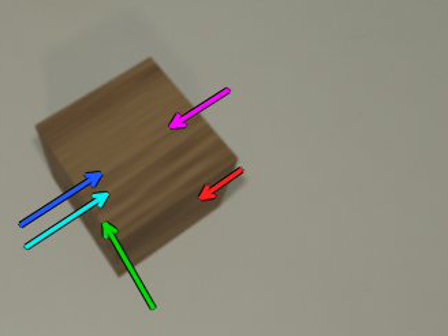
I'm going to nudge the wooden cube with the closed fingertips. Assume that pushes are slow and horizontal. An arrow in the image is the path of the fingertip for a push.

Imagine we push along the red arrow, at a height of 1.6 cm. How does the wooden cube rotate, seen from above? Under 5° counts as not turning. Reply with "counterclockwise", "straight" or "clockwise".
clockwise
